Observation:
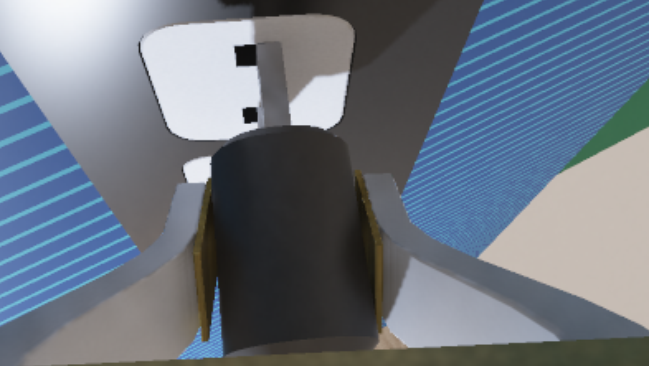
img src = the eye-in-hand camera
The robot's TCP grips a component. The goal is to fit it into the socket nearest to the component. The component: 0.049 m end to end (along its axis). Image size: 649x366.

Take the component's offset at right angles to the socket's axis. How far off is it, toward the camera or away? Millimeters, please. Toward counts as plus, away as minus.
+1.5 mm

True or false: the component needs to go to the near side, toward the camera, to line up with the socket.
False

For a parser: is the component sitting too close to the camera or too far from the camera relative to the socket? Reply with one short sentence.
It is too close to the camera.

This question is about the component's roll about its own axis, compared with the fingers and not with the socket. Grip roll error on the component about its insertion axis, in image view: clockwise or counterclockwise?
clockwise

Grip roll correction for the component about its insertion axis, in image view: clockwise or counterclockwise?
counterclockwise

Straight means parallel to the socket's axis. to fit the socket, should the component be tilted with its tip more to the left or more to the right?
right

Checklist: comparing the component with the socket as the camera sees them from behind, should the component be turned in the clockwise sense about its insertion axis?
No

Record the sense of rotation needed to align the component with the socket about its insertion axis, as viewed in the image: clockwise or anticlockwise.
anticlockwise

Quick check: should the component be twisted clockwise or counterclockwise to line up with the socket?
counterclockwise

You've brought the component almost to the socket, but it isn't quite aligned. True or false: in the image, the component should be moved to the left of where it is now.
True

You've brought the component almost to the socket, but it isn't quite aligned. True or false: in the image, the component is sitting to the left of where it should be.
False
